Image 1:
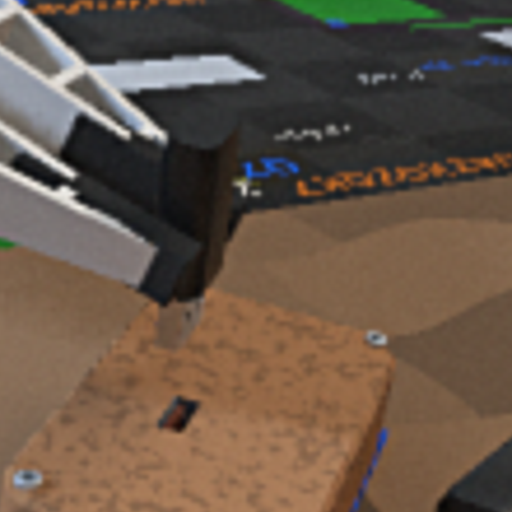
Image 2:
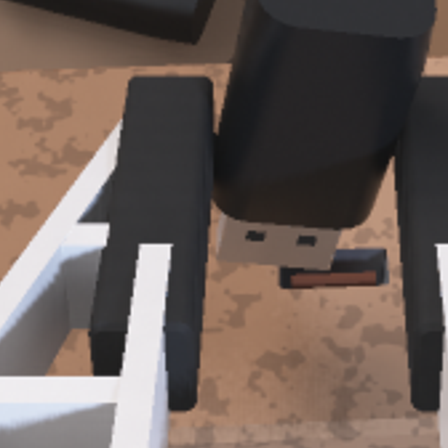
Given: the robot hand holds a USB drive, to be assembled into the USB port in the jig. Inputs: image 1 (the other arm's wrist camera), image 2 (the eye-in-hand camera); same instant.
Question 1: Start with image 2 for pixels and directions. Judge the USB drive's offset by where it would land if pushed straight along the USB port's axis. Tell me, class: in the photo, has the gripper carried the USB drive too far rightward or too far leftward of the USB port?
It has carried it too far leftward.

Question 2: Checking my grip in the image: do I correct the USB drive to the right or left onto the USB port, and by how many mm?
Right, 6.6 mm

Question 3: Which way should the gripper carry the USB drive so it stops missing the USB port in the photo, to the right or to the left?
It should carry it to the right.

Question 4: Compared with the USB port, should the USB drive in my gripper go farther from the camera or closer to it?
It should go farther from the camera.

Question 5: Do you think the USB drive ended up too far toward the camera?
Yes

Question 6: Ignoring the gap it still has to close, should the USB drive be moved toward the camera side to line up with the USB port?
No

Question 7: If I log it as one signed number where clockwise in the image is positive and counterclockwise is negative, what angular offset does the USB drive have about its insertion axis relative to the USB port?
3°

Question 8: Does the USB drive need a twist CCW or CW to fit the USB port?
It needs a 3° twist CCW.

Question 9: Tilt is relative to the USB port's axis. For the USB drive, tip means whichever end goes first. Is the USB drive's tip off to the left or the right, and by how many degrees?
The left, 9°
